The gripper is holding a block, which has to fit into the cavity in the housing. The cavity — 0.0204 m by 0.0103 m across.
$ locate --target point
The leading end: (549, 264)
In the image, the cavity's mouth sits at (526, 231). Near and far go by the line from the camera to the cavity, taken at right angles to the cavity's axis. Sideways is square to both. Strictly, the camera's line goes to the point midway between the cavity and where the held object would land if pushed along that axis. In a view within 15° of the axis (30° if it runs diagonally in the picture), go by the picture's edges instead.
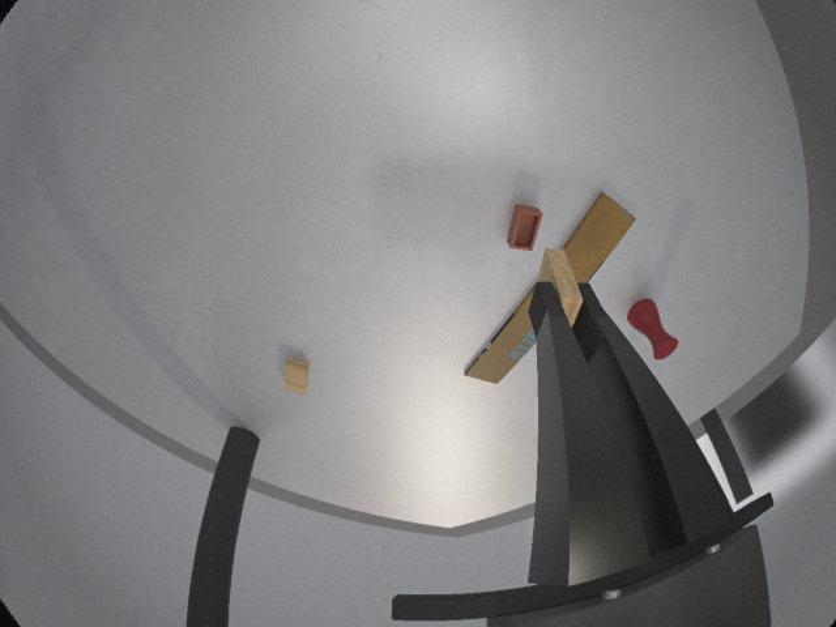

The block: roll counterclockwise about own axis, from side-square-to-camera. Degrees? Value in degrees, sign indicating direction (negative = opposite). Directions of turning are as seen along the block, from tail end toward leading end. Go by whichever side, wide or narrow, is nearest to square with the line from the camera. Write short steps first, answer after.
Across its leading end, its midline runs from (542, 263) to (556, 265)
Square to the camera, that would run from (542, 266) to (556, 262)
So it's rolled about 28° clockwise
So: -28
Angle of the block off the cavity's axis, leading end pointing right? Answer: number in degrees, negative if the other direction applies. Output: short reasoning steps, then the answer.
Leading end at (549, 264)
20 mm back along its center line: (557, 290)
If it were straight, that would be at (563, 288)
The difference has a component of 6.0 px left
At about 2.19 px/mm, that's 6.0 / 2.19 = 2.7 mm
Its tail end leans asin(2.7 / 20) = 8° that way, so its leading end points right
So: +8
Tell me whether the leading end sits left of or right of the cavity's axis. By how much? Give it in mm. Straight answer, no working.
Right, 1.4 mm
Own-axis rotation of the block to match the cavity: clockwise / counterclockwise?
Clockwise
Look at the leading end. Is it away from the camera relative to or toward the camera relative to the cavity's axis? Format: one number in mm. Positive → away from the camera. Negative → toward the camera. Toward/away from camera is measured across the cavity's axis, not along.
+5.0
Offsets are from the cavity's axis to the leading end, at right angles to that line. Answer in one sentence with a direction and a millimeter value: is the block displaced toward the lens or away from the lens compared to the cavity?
It is displaced 5.0 mm away from the lens.
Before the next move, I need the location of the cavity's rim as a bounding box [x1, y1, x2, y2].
[513, 213, 539, 247]
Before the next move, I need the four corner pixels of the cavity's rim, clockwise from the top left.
(522, 213), (539, 216), (530, 247), (513, 245)
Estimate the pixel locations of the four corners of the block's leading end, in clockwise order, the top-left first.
(546, 248), (560, 250), (552, 279), (538, 277)
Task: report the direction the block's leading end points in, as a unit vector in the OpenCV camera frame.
[0.12, -0.68, 0.72]
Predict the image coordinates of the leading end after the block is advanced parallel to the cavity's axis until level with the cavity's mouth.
(532, 236)
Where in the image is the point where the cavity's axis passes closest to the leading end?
(543, 258)
